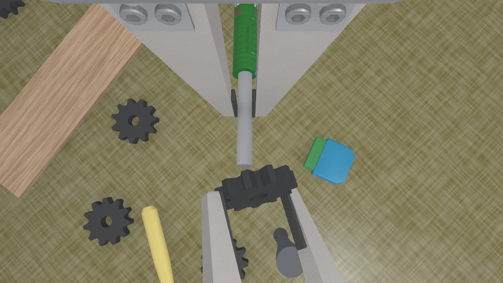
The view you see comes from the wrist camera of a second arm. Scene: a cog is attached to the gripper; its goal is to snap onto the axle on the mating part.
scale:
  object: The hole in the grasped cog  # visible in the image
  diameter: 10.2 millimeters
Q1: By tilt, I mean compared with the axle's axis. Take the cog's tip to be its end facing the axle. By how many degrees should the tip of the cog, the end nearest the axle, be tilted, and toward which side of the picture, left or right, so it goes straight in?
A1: 15° to the right

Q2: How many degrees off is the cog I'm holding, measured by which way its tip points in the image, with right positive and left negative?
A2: -15°

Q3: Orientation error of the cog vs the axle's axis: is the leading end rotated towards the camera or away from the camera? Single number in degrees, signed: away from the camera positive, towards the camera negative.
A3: +8

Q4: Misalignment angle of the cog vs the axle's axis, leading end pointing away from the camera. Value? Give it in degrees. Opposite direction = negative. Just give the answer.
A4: +8

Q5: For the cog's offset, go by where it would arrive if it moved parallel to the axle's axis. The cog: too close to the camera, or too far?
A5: Too close
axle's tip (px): [244, 166]
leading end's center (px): [254, 181]
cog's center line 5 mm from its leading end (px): [256, 190]
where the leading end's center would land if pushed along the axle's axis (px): [254, 158]
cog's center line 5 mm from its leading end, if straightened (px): [254, 191]
